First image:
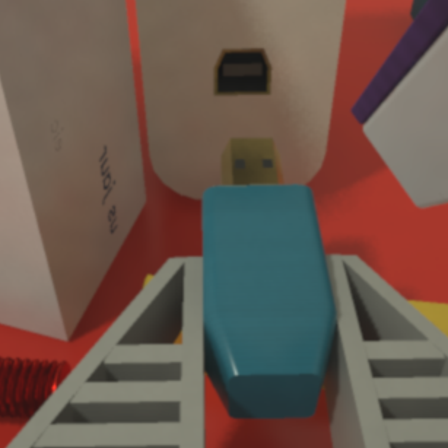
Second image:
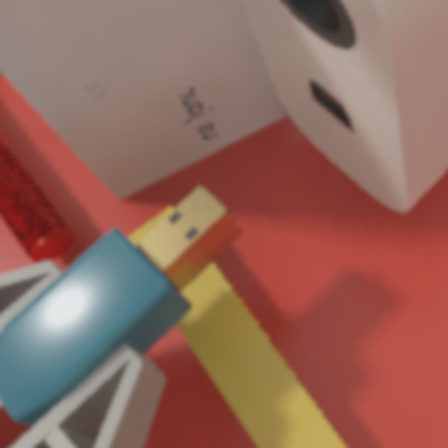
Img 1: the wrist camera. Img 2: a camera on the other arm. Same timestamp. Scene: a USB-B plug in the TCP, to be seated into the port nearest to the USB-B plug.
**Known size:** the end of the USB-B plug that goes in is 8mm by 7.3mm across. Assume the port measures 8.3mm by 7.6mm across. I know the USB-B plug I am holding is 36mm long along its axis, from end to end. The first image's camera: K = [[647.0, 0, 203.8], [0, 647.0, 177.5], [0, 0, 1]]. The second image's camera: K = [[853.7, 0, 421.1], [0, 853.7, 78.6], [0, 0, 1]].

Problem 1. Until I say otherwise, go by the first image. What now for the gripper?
It's lined up and straight, so slide it straight in.
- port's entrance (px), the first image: x=242, y=72
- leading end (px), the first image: x=250, y=158
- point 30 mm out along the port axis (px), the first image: x=254, y=194
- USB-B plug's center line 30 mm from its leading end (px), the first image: x=267, y=341
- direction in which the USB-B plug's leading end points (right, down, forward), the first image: [-0.01, -0.65, 0.76]
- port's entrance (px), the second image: x=330, y=103
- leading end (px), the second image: x=220, y=206
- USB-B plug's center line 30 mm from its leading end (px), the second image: x=50, y=365
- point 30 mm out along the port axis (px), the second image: x=180, y=244
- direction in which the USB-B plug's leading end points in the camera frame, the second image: [0.67, -0.65, 0.35]
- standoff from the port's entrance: 22 mm
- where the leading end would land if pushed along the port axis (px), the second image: x=329, y=103
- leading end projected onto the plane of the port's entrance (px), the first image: x=242, y=72
